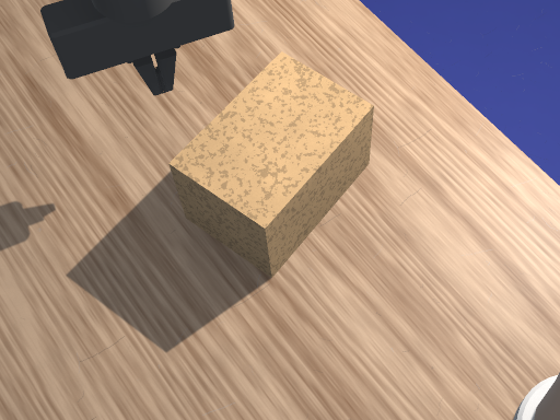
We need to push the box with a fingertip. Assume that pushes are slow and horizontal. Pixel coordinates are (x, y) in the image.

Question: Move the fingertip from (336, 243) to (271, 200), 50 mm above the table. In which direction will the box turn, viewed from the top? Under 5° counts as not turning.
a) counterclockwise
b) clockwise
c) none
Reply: b

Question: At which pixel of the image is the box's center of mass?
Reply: (276, 163)
